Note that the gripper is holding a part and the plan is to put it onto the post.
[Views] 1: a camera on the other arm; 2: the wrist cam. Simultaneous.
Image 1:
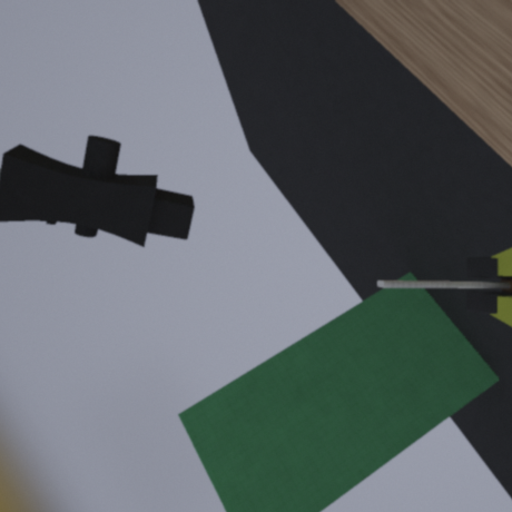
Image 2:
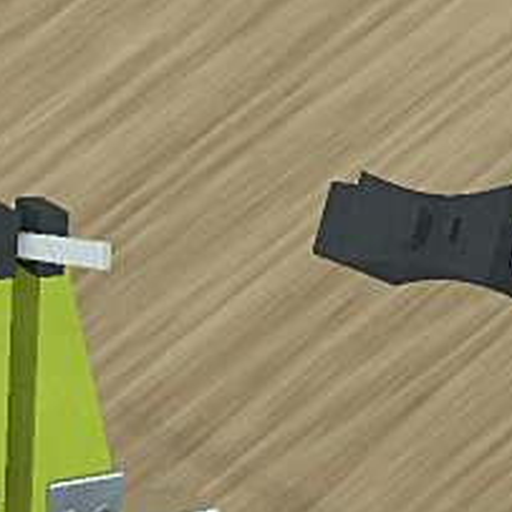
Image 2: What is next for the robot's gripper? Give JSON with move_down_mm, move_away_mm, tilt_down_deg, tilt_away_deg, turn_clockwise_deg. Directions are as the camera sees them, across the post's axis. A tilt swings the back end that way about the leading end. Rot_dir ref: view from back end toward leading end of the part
{"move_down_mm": 9.6, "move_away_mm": -14.9, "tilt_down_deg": -2, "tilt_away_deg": -9, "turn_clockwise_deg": -17}

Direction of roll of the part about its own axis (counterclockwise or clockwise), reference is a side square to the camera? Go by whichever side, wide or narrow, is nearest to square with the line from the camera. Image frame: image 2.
Clockwise
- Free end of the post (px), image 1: [380, 283]
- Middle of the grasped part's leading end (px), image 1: [190, 217]
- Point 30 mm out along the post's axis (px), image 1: [268, 282]
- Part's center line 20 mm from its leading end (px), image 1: [99, 199]
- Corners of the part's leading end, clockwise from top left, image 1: [193, 195], [195, 206], [187, 240], [186, 227]
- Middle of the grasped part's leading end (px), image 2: [337, 224]
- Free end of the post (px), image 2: [106, 256]
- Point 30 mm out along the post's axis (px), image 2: [193, 268]
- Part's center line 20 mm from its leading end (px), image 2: [432, 236]
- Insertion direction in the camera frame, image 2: [-0.68, -0.06, 0.73]
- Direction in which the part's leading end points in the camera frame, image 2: [-0.78, -0.11, 0.61]
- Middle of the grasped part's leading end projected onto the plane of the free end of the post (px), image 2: [182, 212]
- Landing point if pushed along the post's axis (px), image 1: [372, 227]

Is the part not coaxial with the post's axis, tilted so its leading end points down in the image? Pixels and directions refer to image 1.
Yes

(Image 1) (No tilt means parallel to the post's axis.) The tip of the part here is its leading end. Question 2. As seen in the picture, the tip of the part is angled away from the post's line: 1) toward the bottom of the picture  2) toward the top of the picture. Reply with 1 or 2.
1

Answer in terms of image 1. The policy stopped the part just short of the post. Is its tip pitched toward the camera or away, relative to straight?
Its tip is pitched away from the camera.
